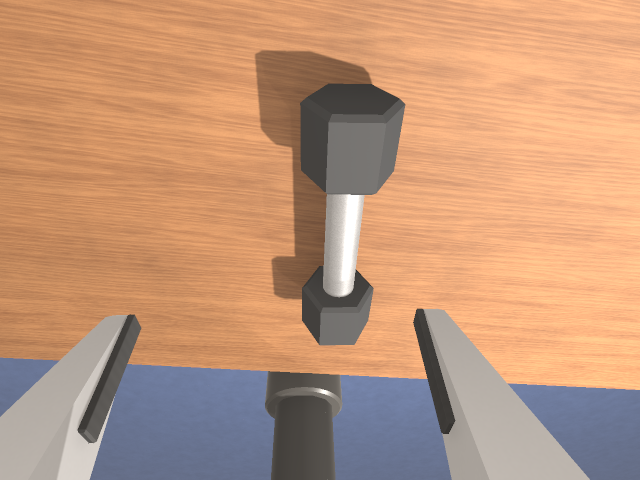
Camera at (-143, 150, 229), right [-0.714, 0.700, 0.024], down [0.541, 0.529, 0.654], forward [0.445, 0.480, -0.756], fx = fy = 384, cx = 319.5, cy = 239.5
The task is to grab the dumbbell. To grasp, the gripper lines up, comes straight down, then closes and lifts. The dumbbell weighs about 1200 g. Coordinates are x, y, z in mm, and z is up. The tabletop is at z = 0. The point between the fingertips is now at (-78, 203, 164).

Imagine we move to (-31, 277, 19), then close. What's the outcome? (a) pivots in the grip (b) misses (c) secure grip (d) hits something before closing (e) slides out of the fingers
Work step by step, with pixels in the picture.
Open fingertips: (272, 227) and (377, 225)
Their height above the table: 19 mm
Way in: clear.
The fingers overlap it by 18 mm from their tips.
Width at the pads: 23 mm
Once gripped, the pads press on it head-on.
Weight: about 1200 g
Center of mass: (342, 236), 5 mm horizontally from the middle of where it's gripped
The pads can hold that.
Answer: c

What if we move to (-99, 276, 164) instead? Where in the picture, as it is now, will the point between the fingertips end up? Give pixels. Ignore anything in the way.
(484, 383)

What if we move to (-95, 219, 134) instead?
(355, 240)
